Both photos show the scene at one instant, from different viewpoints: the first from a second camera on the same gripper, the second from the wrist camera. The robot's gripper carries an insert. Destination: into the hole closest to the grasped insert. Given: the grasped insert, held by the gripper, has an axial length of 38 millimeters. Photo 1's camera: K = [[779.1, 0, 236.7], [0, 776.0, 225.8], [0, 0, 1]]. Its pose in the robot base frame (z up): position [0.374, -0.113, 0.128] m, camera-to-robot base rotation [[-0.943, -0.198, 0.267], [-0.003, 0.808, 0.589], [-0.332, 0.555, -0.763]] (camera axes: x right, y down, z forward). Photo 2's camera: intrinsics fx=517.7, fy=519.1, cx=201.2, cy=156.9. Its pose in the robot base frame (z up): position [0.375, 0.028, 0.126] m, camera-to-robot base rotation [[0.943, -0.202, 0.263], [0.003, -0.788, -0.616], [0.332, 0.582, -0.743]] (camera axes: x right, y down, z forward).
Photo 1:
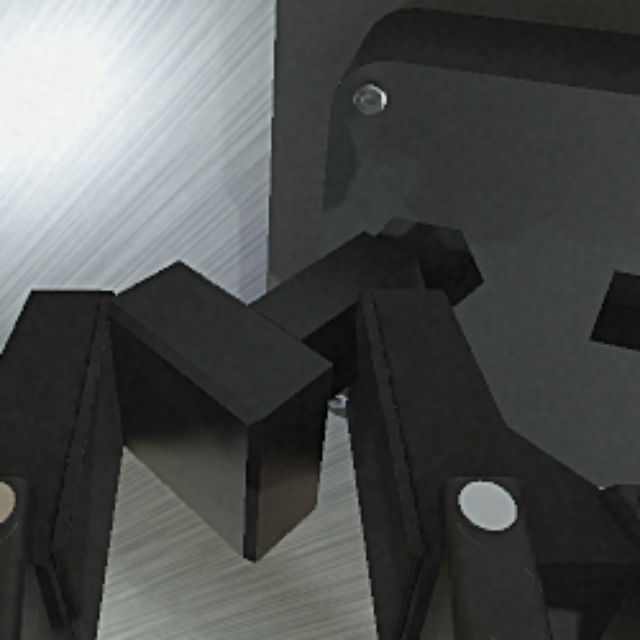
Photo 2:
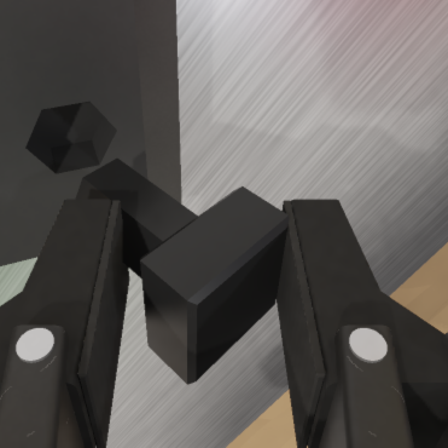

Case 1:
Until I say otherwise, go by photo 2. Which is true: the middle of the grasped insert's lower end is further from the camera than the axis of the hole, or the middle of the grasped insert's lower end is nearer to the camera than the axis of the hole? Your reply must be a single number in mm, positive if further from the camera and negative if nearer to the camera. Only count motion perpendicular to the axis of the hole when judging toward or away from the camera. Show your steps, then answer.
Photo 2: tip at (101, 192), hole at (72, 138)
Photo 1: tip at (386, 284), hole at (418, 268)
Let g be the gap along the axis, d the offset away from photo 2's camera, and s the offset to the right in photo 2
s ≈ 2.8 mm
In photo 2 it looks 12.1 mm out along the axis: 0.57 g + 0.82 d - 0.02 s = 12.1
In photo 1 it looks 3.3 mm out along the axis: 0.62 g - 0.78 d + 0.11 s = 3.3
Solving: g = 12.5 mm, d = 6.1 mm
Answer: 6.1
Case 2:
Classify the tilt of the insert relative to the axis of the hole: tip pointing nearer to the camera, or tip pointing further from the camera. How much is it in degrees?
4° nearer
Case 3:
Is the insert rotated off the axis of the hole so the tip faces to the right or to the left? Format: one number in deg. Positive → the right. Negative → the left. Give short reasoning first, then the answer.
Tip at (101, 192)
30 mm back along its center line: (206, 276)
If it were straight, that would be at (136, 309)
The difference has a component of 78.6 px to the right
At about 5.96 px/mm, that's 78.6 / 5.96 = 13.2 mm
Its tail end leans asin(13.2 / 30) = 26° that way, so its tip points to the left
Answer: -26
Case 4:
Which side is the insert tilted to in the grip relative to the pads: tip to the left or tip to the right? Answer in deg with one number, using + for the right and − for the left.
-46
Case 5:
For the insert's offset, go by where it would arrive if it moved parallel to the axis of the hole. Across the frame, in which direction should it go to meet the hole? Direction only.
left
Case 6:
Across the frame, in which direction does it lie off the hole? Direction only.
right
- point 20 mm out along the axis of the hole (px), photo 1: (395, 357)
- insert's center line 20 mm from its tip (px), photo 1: (287, 355)
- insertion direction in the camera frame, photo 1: [0.33, -0.55, 0.76]
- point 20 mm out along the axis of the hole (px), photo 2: (88, 198)
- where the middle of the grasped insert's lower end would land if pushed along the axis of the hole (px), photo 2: (91, 157)
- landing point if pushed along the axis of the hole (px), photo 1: (402, 233)
